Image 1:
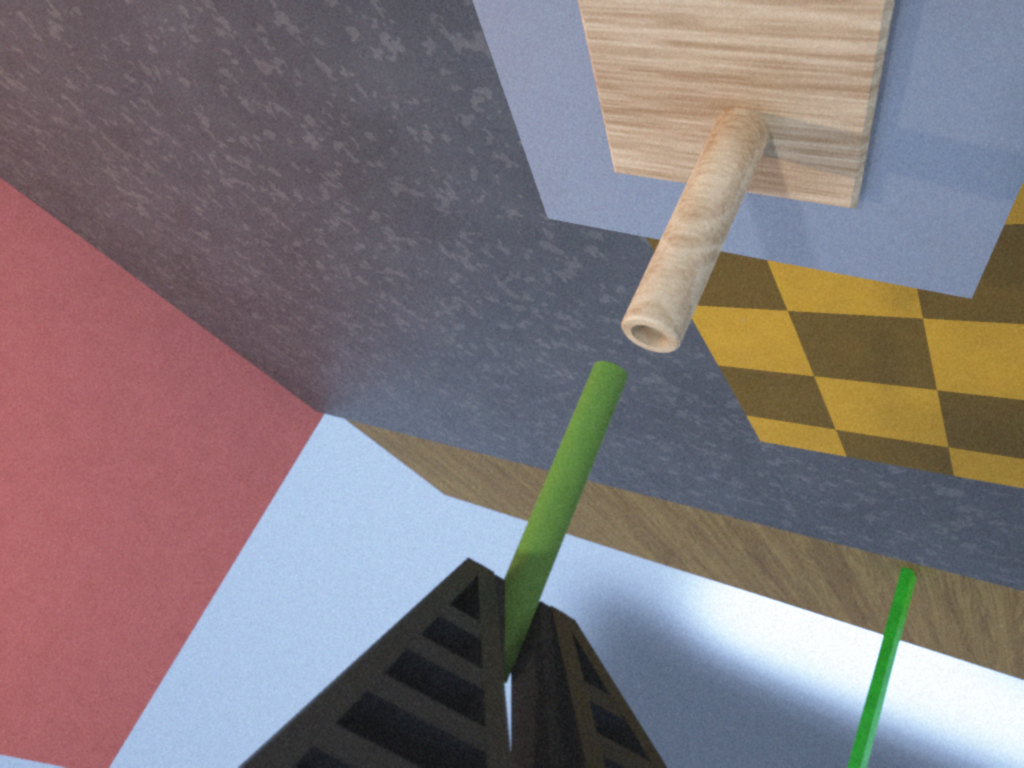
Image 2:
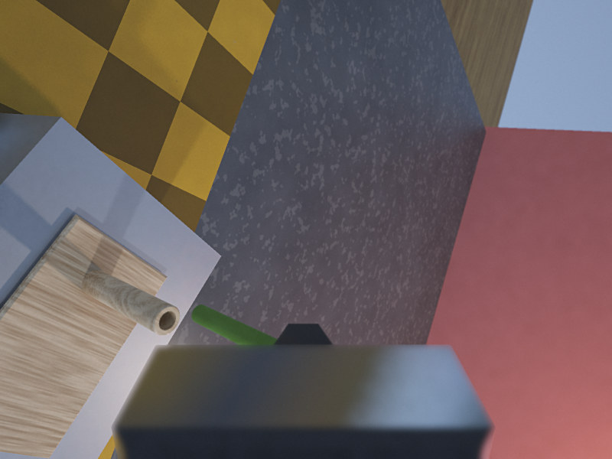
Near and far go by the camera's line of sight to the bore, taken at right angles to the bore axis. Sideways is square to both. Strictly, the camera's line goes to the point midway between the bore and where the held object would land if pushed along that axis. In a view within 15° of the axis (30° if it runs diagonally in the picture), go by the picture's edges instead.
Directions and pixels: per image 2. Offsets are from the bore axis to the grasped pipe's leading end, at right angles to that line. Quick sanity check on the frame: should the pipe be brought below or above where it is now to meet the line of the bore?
Below

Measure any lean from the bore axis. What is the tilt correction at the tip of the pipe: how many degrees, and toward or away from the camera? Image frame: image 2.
3° toward the camera

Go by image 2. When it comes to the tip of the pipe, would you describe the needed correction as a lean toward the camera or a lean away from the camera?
Toward

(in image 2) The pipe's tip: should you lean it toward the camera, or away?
toward

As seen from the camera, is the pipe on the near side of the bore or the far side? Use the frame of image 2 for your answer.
far

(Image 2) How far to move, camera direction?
6.4 mm toward the camera.
